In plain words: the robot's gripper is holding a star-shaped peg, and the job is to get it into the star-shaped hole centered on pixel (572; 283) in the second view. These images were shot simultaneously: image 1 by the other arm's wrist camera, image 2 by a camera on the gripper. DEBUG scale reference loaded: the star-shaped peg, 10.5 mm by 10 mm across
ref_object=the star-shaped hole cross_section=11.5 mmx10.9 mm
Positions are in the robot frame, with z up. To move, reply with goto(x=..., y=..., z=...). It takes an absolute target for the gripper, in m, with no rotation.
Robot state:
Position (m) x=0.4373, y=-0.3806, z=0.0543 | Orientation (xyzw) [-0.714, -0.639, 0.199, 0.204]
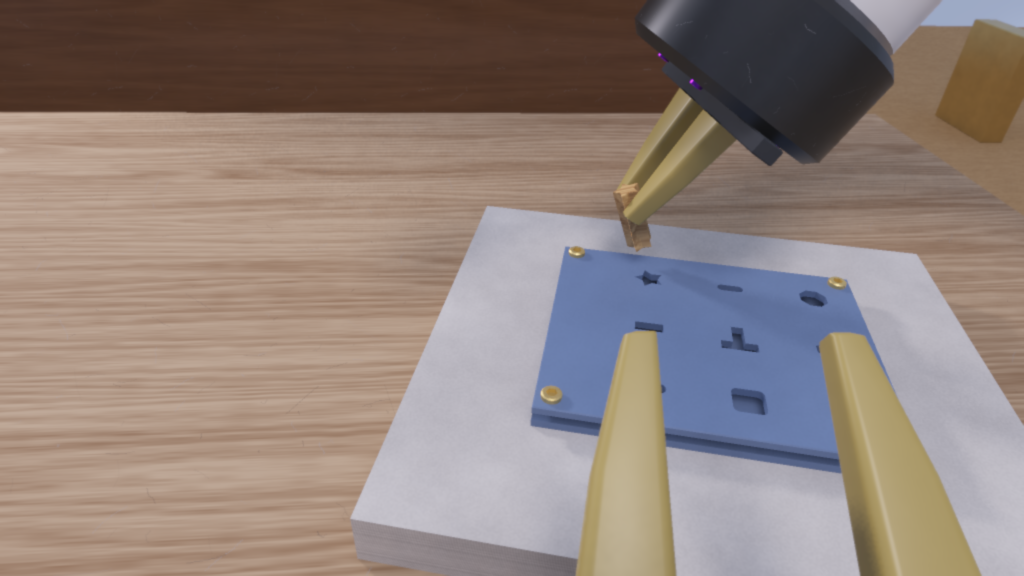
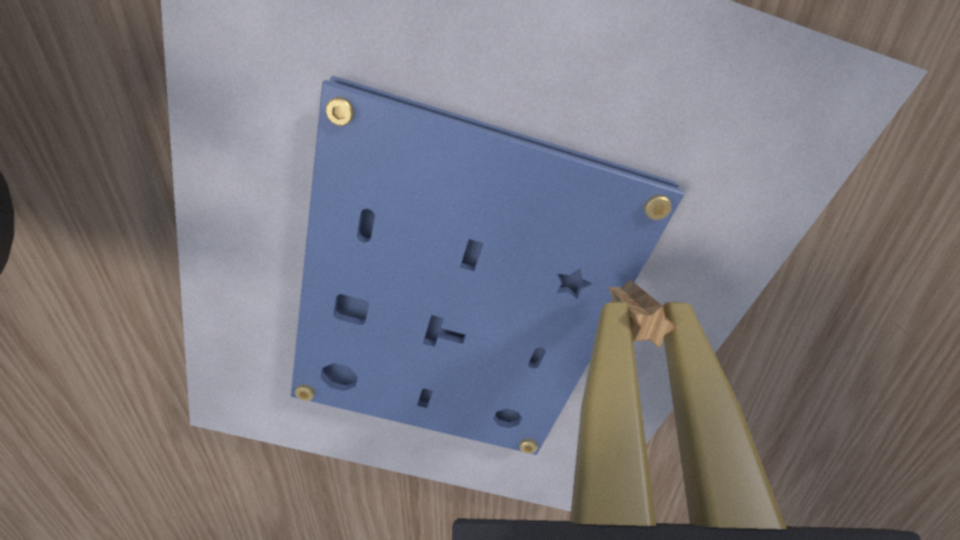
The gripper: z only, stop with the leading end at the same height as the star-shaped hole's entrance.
goto(x=0.4373, y=-0.3806, z=0.0465)
